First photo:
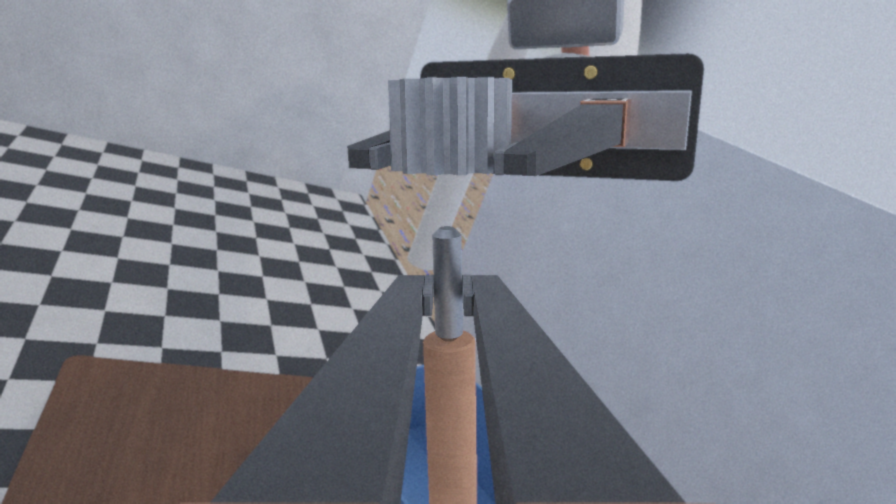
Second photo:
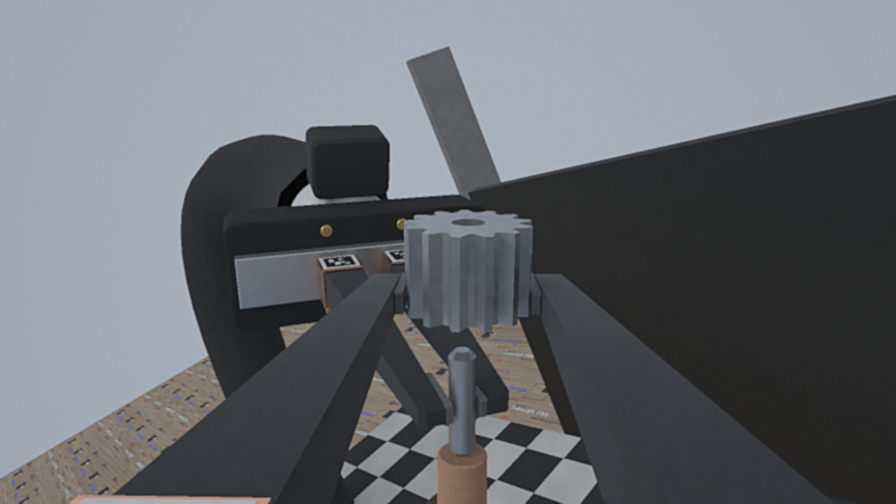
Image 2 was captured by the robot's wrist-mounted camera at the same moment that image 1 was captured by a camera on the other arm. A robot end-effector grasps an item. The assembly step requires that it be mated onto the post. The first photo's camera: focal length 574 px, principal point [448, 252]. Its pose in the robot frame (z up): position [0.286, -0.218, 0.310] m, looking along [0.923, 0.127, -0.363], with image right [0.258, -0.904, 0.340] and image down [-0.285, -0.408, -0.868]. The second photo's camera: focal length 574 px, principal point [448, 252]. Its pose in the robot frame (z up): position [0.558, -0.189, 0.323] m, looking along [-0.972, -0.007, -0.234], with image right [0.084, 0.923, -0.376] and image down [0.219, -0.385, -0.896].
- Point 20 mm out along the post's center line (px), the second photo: [462, 275]
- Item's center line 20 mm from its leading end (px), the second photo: [468, 227]

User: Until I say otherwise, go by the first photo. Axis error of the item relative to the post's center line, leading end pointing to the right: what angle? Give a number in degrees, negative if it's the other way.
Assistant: -1
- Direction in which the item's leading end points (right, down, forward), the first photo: [0.01, 0.97, 0.25]

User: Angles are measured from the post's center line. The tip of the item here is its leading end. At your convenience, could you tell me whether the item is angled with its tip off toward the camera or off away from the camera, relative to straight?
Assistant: Toward
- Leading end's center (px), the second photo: [467, 308]
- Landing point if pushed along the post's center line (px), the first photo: [451, 221]
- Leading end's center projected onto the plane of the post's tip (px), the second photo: [467, 360]
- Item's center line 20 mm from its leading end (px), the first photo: [449, 85]
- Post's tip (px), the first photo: [446, 227]
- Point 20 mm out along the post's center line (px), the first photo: [444, 146]
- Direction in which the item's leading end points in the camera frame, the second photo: [0.00, 0.97, 0.26]
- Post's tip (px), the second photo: [462, 349]
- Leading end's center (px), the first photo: [450, 168]

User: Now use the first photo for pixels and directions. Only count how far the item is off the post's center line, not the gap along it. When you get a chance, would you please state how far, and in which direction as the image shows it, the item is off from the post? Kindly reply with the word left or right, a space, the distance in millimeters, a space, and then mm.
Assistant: right 1 mm

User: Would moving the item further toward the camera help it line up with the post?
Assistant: Yes

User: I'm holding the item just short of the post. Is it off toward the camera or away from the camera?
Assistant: It's off away from the camera.

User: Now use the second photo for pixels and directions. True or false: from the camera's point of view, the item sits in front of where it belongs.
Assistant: True
